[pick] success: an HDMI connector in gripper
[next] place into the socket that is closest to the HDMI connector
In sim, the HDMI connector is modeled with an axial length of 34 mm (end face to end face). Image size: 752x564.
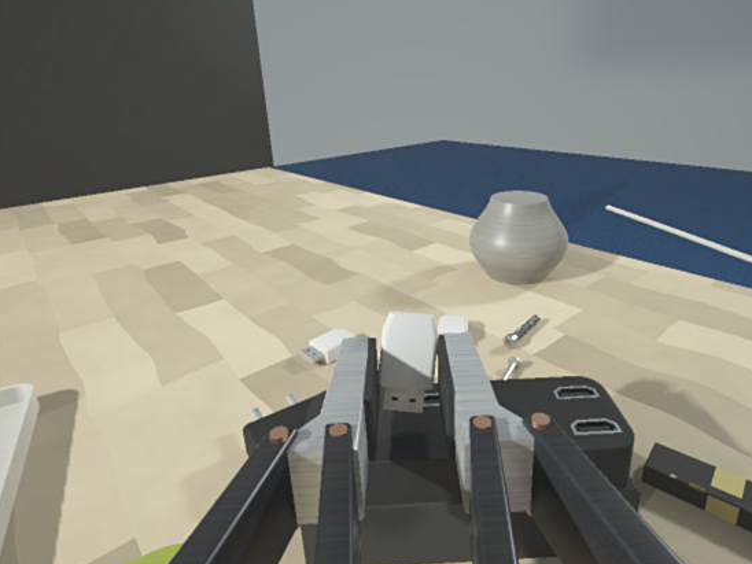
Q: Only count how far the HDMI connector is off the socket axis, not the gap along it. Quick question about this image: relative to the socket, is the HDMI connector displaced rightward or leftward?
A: It's displaced leftward.
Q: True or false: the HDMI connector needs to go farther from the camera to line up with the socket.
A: True
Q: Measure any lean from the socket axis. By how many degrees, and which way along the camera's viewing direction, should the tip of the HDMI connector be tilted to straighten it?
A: 20° away from the camera
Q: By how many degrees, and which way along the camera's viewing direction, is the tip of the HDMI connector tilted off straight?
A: 20° toward the camera
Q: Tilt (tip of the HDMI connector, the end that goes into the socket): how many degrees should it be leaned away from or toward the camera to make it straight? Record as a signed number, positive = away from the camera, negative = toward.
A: 20°
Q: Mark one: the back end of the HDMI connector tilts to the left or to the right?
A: right
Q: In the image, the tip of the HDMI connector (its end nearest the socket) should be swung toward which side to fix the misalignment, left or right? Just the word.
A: right
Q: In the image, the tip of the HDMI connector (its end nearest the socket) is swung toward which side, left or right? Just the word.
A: left
